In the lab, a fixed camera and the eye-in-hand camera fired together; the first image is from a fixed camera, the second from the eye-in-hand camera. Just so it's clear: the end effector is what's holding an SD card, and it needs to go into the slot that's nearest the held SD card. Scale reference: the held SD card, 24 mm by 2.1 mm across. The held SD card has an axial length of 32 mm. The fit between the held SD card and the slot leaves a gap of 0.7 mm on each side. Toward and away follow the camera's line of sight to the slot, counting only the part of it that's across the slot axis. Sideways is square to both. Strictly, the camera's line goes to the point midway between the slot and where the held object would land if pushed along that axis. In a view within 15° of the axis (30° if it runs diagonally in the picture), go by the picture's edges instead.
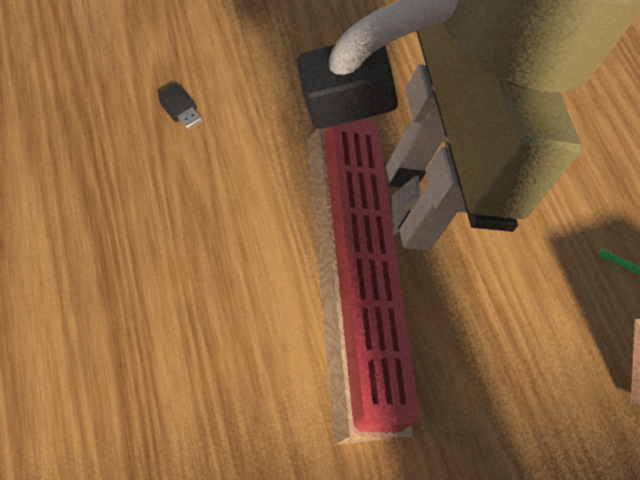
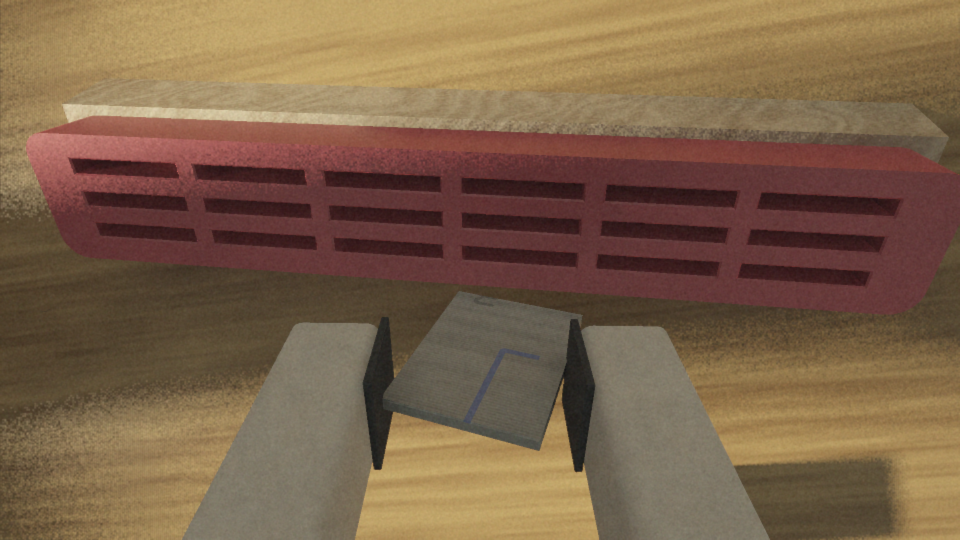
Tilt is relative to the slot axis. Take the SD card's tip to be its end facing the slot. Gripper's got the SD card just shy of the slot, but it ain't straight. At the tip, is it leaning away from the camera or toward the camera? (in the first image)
Away
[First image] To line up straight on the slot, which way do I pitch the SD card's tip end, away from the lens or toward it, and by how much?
Toward the lens, 9°
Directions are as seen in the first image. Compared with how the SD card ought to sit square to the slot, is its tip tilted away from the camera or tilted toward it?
Away from the camera
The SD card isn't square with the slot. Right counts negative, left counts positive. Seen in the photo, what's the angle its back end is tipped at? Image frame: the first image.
-8°
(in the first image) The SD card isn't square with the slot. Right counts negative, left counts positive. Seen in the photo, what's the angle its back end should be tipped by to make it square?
8°
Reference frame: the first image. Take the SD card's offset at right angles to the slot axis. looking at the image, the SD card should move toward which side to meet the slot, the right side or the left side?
the right side
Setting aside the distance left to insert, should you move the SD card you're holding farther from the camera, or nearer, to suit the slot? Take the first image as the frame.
Nearer
